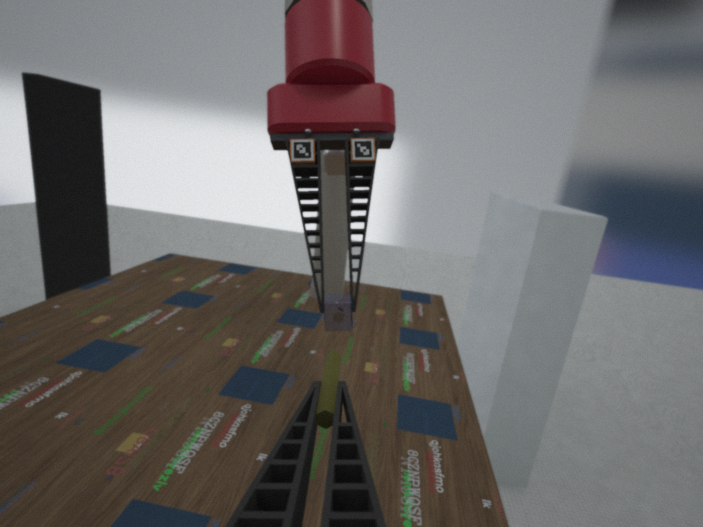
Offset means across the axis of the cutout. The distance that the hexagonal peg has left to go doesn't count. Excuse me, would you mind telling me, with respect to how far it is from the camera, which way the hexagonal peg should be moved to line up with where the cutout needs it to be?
Farther from the camera
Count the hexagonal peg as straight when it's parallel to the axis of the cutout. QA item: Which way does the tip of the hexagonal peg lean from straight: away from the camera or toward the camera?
The tip leans 3° toward the camera.
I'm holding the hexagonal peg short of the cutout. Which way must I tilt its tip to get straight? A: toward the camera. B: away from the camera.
B
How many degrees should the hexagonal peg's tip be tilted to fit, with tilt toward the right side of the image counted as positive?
-5°
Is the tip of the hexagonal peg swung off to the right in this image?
Yes.
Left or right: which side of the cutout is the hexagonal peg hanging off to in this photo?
left
